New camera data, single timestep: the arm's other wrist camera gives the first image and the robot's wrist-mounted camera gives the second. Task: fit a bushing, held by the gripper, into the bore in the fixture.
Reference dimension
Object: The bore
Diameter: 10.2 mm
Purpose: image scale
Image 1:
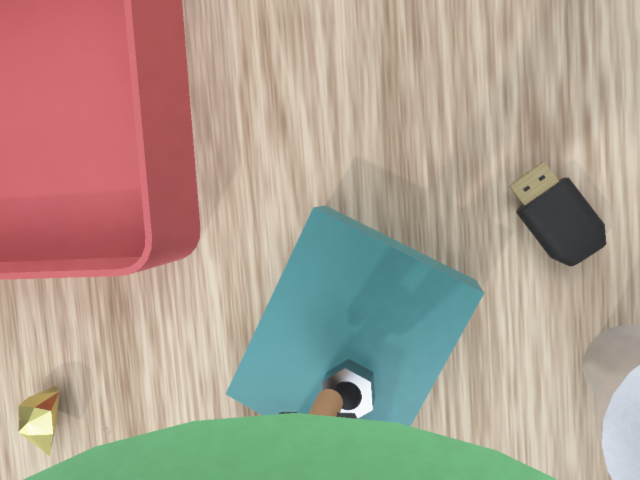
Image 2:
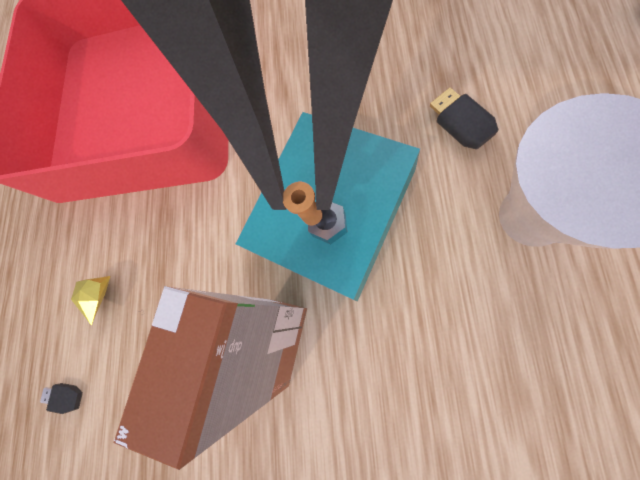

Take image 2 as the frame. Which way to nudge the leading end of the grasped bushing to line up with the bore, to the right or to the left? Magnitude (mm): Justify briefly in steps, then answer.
Tip at (312, 215), bore at (325, 219)
Gap along the axis ≈ 6.2 mm
Pushed straight in, it lands at (314, 219)
Its miss has a component of 10.7 px to the left
Scale that way ≈ 2.17 px/mm
Offset = 10.7 / 2.17 = 4.9 mm
So: 4.9 mm right

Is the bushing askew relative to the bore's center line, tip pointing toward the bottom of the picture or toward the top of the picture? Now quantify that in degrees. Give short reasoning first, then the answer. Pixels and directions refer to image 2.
Tip at (312, 215)
20 mm back along its center line: (300, 200)
If it were straight, that would be at (300, 199)
The difference has a component of 0.2 px toward the bottom of the picture
At about 2.52 px/mm, that's 0.2 / 2.52 = 0.1 mm
Its tail end leans asin(0.1 / 20) = 0° that way
So: 0°

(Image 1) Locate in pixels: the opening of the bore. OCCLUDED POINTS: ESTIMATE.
(346, 395)

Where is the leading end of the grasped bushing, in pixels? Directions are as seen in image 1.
(329, 402)

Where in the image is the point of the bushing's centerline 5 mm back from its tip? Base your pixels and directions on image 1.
(326, 408)

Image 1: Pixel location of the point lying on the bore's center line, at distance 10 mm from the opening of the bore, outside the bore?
(342, 408)

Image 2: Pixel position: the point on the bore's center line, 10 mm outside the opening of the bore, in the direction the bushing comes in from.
(321, 212)

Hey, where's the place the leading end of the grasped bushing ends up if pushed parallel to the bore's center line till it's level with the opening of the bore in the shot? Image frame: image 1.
(332, 394)
